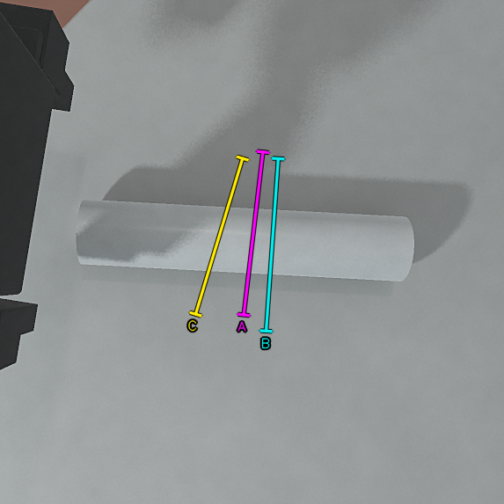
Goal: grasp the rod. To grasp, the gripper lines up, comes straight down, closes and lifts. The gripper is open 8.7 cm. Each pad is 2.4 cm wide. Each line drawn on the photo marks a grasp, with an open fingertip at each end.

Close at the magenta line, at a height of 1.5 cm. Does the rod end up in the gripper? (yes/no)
yes
